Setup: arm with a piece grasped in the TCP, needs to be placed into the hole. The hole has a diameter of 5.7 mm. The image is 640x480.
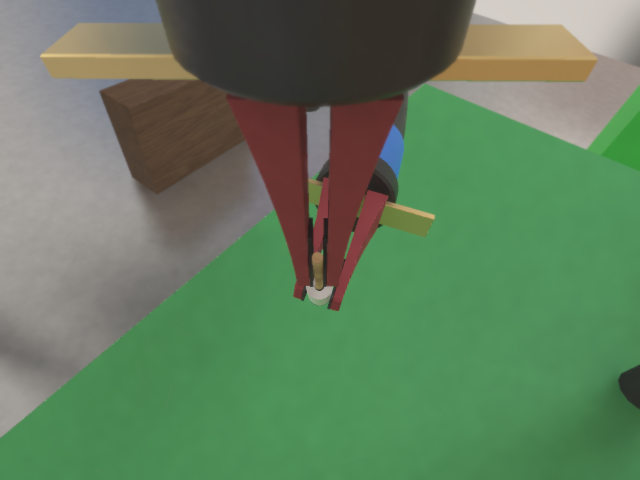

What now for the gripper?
It's lined up and straight, so slide it straight in.

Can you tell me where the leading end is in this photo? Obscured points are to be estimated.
[318, 285]

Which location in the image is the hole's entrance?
[319, 286]

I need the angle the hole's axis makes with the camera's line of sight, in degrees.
9.3°

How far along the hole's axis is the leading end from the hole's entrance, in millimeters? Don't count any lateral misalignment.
Hard to tell from nearly end-on: about 0 to 22 mm. A side view would settle it.

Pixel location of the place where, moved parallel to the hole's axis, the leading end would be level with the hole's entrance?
[319, 286]

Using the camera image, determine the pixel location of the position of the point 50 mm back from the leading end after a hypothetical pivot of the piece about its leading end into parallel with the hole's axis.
[317, 267]

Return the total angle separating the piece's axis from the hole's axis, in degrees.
0.1°

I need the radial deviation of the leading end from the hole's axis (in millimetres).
0.3 mm
